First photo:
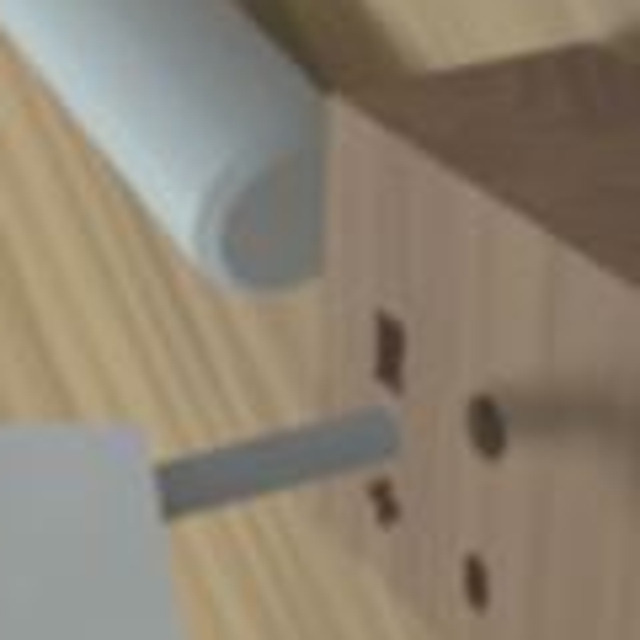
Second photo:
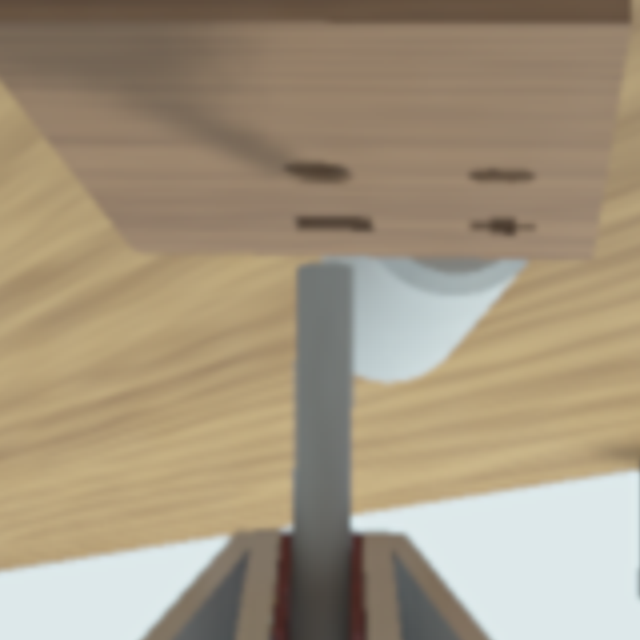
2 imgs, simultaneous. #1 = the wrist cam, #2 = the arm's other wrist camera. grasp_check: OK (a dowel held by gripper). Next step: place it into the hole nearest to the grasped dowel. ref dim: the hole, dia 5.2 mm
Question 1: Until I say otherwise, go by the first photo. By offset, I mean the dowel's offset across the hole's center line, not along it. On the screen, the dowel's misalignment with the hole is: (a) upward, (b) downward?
(a) upward
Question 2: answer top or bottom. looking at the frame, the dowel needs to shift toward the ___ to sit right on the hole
bottom
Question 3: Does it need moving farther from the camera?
No.
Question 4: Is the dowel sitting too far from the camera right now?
Yes
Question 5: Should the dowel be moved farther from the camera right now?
No
